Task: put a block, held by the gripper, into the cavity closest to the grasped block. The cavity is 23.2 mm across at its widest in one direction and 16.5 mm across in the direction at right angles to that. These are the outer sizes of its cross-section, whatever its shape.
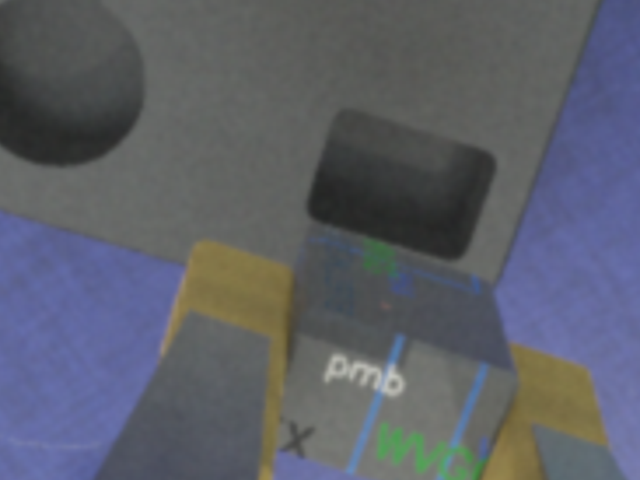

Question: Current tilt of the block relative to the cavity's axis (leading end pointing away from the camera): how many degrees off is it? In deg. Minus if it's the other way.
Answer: 2
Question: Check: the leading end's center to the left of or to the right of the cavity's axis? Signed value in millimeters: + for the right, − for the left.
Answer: -3.2
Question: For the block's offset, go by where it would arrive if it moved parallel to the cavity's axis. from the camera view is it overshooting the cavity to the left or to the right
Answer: to the left
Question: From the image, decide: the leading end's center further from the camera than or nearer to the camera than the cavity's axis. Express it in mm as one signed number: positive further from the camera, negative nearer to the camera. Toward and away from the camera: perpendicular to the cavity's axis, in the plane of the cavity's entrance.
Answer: -3.4
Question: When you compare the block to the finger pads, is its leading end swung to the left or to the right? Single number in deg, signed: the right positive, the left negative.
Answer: 1
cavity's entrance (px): (400, 186)
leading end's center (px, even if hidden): (381, 310)
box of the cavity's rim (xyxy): [301, 103, 501, 266]
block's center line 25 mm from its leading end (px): (387, 393)
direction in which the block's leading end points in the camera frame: [-0.02, -0.30, 0.95]
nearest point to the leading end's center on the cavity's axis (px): (413, 338)
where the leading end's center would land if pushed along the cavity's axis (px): (376, 163)
